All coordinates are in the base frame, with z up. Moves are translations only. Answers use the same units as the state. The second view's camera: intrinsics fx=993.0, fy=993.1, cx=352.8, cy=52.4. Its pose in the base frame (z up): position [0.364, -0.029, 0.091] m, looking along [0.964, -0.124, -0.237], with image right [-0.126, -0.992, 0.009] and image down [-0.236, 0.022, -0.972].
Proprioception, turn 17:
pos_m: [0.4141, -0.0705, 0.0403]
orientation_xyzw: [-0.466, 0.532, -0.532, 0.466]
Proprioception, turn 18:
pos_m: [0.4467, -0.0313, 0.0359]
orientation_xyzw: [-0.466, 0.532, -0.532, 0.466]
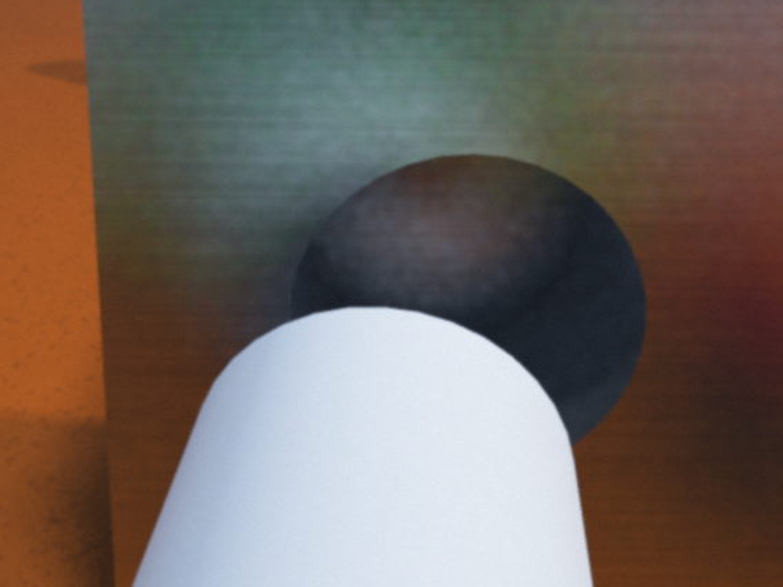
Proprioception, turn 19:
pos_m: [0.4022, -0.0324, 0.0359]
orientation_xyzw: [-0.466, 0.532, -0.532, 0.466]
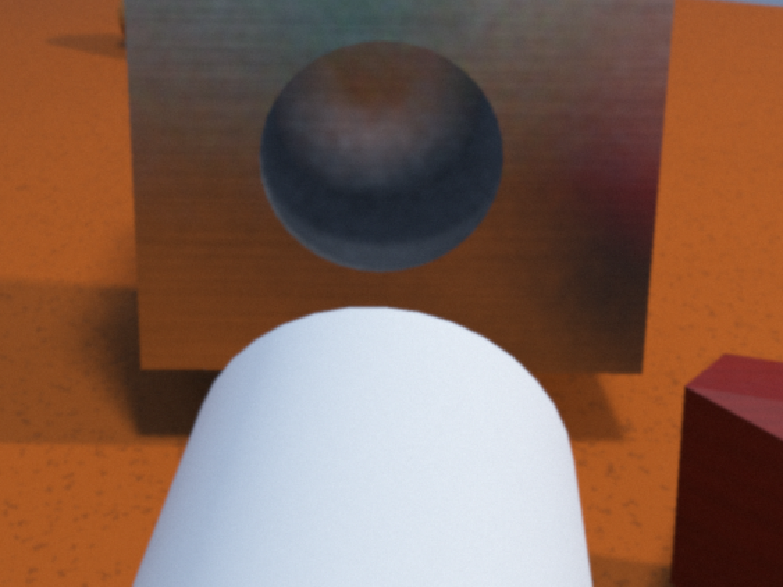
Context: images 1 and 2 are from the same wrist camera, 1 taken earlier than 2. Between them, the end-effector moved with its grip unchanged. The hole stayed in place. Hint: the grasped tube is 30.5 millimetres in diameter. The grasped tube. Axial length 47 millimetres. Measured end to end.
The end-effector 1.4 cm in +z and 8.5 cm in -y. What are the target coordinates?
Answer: [0.4022, -0.1174, 0.0499]

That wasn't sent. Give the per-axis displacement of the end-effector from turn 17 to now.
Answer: [-0.0119, 0.0381, -0.0044]
